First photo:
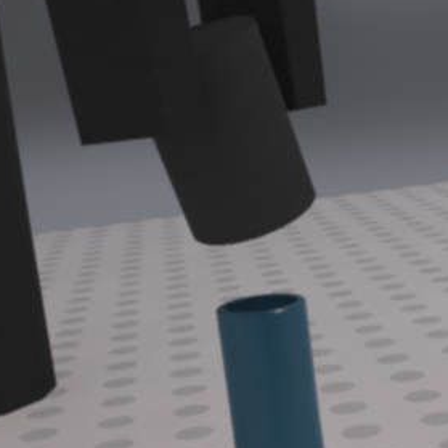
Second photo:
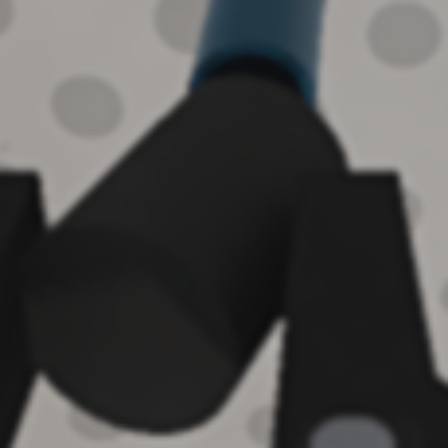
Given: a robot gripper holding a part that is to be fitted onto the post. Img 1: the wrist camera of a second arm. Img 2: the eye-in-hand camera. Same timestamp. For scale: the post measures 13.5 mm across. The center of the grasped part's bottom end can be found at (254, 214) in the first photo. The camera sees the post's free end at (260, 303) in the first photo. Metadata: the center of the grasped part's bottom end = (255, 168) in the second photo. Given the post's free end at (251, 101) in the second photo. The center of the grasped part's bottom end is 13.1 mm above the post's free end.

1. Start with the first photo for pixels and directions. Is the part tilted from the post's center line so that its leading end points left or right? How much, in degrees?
13° right
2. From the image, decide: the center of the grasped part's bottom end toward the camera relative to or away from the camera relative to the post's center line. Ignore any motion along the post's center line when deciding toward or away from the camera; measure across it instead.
away
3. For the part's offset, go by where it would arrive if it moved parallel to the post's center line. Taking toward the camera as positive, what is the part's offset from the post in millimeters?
-1 mm
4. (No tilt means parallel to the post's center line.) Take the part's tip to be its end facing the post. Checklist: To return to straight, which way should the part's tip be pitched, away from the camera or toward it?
The tip should be pitched 13° toward the camera.
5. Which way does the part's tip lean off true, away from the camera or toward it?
Away
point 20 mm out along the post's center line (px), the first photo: (243, 169)
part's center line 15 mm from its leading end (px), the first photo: (219, 121)
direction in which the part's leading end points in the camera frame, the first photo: [0.28, 0.86, 0.44]
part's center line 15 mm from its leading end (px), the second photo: (188, 252)
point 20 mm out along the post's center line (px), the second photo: (234, 210)
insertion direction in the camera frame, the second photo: [0.00, -0.50, 0.87]
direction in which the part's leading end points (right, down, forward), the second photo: [0.30, -0.44, 0.85]
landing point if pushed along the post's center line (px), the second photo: (265, 100)
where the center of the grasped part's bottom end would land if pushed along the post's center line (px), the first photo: (265, 301)
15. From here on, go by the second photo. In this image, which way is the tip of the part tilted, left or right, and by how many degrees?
Right, 18 degrees
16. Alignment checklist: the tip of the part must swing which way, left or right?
left
